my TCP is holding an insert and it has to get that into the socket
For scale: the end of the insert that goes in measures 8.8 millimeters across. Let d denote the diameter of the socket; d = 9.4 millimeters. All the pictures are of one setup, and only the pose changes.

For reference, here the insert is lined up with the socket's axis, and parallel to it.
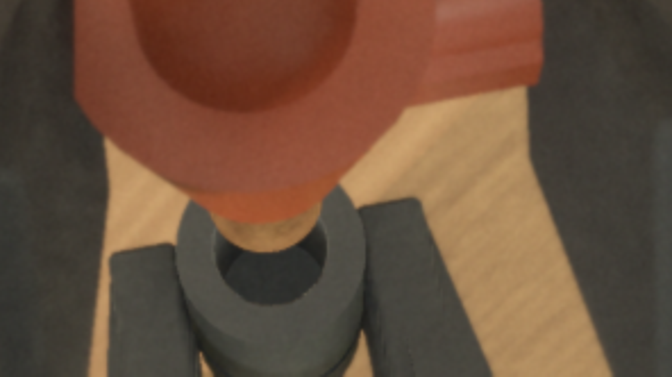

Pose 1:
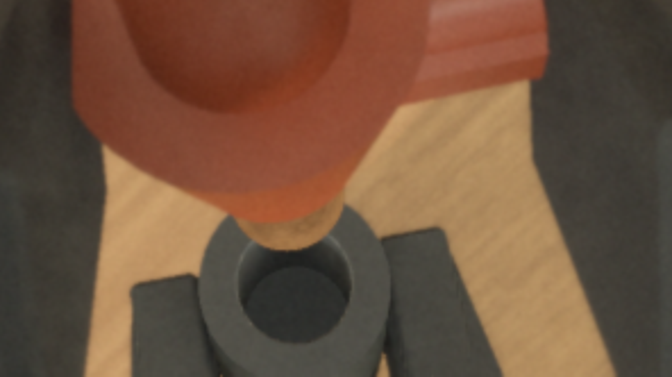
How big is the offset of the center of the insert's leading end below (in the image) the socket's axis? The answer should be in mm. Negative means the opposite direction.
-3.4
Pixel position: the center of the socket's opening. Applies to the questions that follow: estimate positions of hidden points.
(294, 282)

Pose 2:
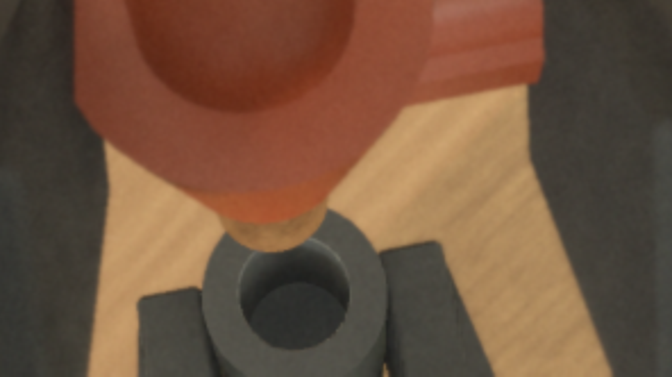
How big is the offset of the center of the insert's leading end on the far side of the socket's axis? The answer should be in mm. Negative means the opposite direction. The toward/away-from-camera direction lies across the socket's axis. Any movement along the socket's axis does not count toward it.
2.2
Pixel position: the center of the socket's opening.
(294, 292)

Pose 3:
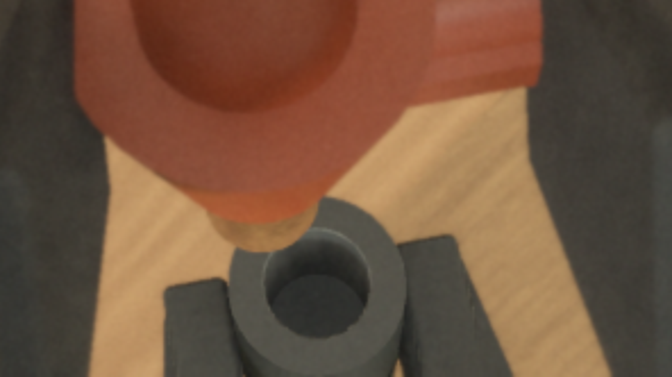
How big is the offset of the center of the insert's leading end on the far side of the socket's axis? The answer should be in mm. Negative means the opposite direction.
0.0
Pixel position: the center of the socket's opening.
(316, 282)

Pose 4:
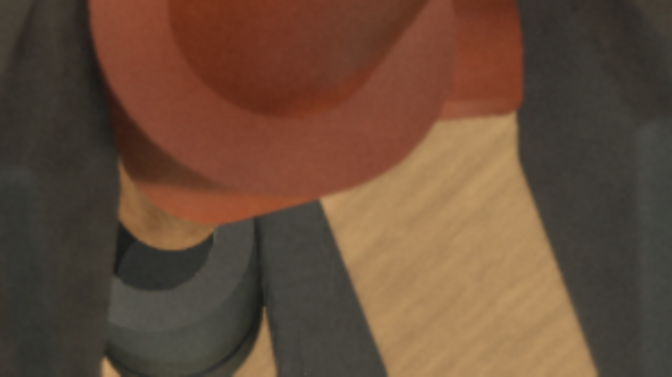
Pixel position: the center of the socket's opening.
(155, 231)

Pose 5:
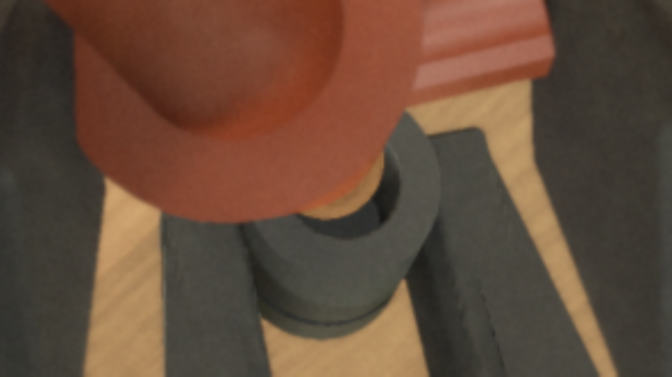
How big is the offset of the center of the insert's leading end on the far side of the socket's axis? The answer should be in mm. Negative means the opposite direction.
-0.5
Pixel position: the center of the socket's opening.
(341, 178)

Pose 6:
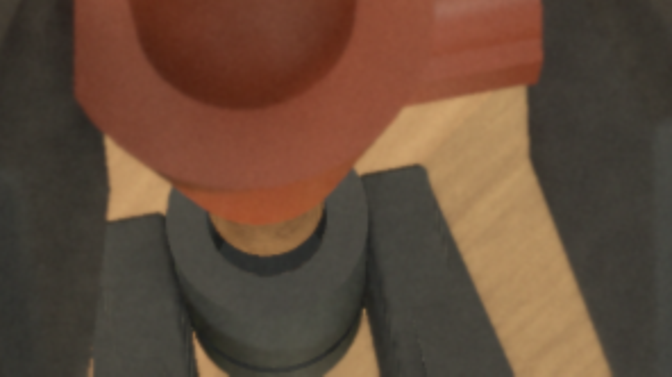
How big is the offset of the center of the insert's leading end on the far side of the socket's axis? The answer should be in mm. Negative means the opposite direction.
0.0
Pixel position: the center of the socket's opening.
(266, 213)

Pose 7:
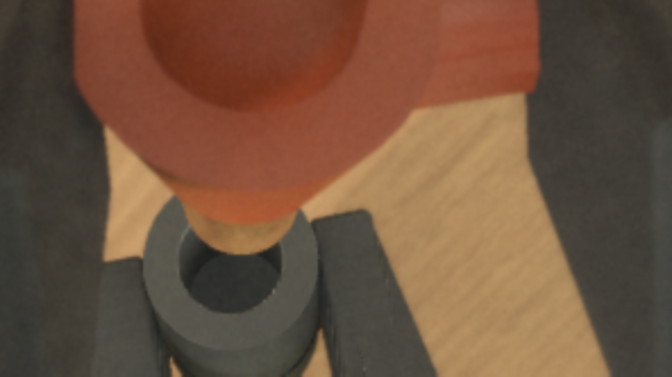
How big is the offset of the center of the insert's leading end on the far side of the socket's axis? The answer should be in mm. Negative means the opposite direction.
-2.6
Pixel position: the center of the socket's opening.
(230, 259)
